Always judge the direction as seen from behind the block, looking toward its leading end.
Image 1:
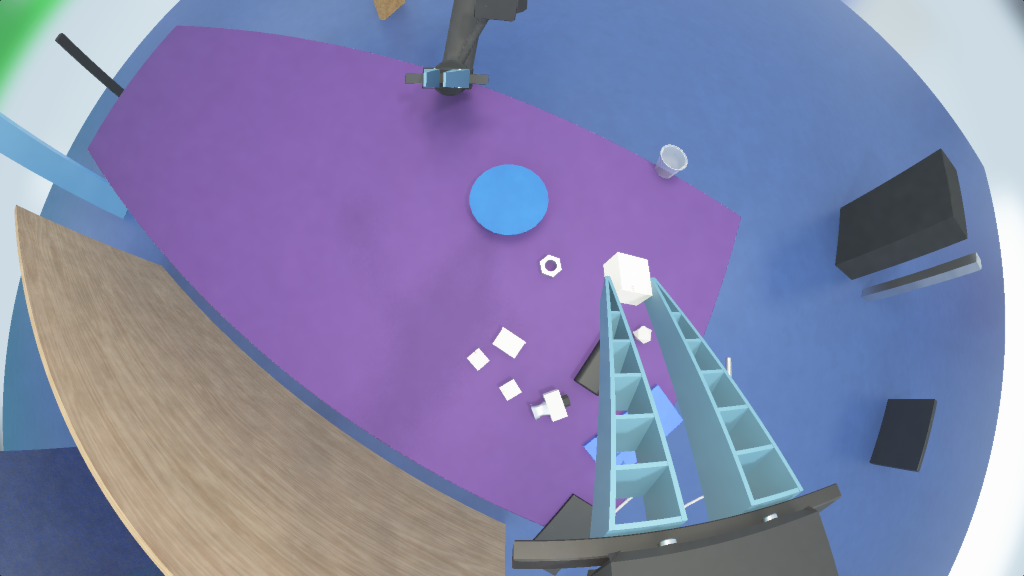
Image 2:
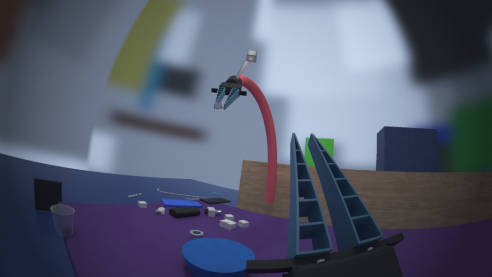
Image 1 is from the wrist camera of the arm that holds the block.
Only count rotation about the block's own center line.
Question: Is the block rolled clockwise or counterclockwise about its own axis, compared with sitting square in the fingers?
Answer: Clockwise
